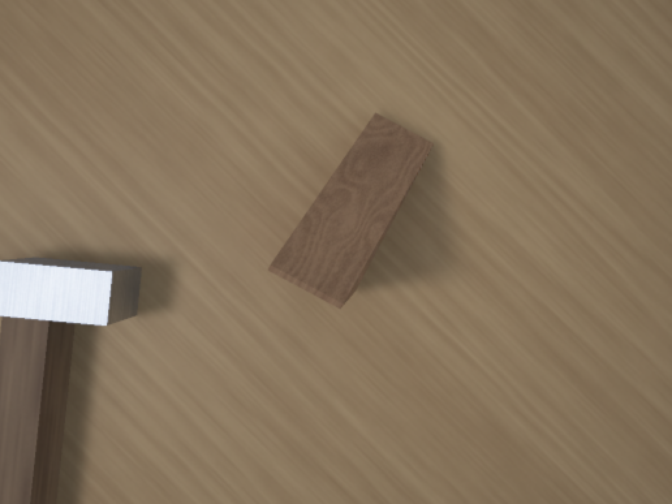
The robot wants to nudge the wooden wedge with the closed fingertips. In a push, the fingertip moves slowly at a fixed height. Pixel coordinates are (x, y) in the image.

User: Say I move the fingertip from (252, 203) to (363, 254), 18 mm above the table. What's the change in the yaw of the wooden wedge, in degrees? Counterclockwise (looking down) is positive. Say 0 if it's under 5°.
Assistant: 39
